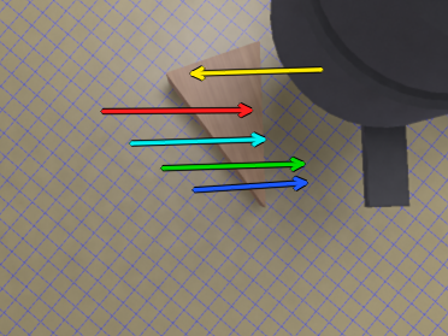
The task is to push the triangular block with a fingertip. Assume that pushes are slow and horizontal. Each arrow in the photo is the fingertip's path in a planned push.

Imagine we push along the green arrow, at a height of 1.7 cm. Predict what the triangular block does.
It slides, and turns counterclockwise by about 40° (seen from above).

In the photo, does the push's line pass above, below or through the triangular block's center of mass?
Below it

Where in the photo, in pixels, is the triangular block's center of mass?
[228, 109]

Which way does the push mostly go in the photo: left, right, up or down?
right
